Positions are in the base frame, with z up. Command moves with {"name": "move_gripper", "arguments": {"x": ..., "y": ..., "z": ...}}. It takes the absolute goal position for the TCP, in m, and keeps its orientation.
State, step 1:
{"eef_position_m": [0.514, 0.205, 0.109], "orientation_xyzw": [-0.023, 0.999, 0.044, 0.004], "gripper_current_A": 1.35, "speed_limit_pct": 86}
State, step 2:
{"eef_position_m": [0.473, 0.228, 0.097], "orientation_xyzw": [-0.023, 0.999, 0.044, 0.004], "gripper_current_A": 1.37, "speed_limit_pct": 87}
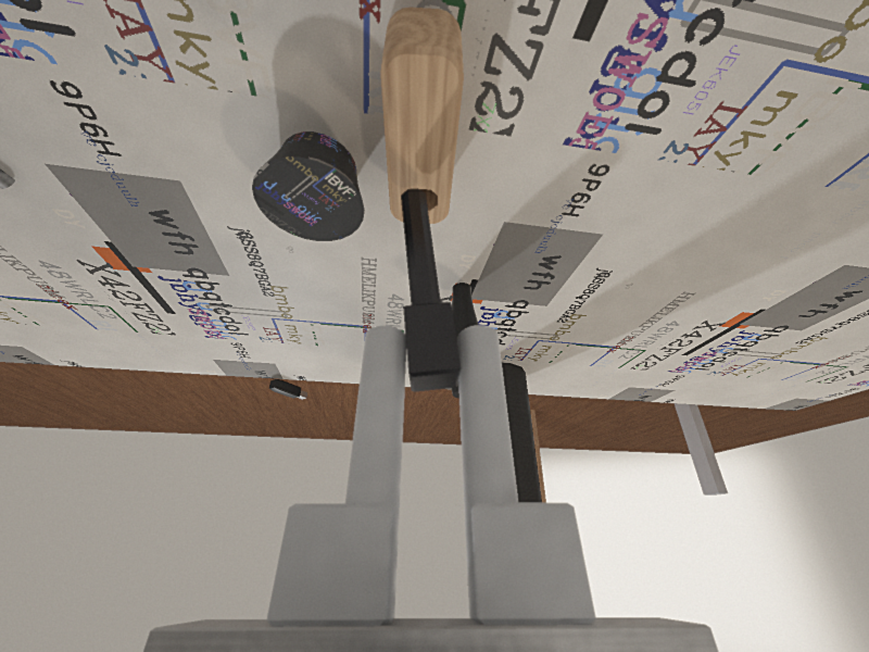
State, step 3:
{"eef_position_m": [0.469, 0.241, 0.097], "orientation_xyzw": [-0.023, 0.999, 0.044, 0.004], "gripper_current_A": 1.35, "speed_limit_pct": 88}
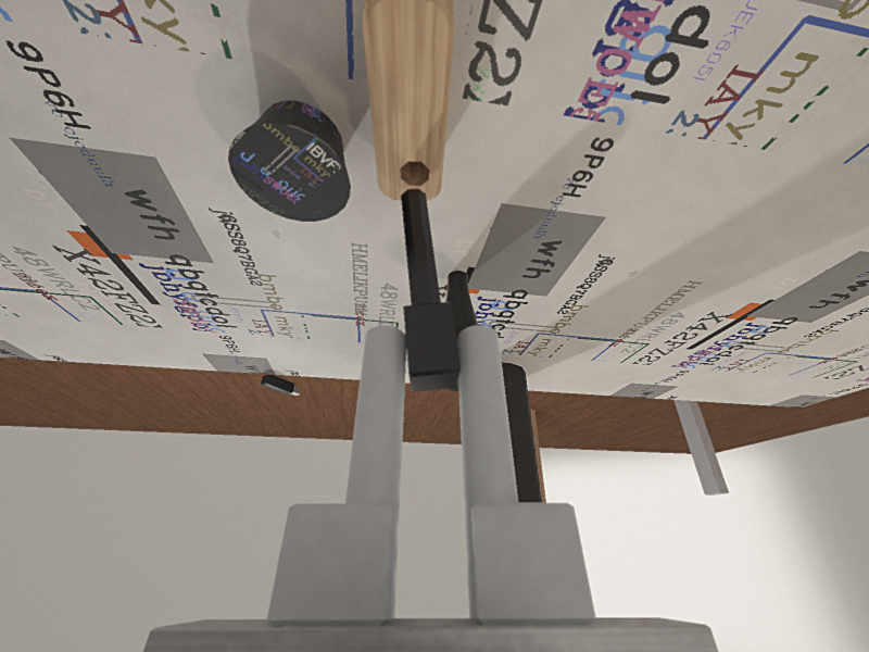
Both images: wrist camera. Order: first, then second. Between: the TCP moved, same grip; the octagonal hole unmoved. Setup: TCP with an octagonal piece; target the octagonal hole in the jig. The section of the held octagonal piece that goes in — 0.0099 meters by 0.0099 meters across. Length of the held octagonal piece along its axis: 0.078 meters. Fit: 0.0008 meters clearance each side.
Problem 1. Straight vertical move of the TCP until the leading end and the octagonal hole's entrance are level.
{"name": "move_gripper", "arguments": {"x": 0.469, "y": 0.241, "z": 0.089}}

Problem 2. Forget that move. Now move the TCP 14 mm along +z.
{"name": "move_gripper", "arguments": {"x": 0.469, "y": 0.241, "z": 0.111}}
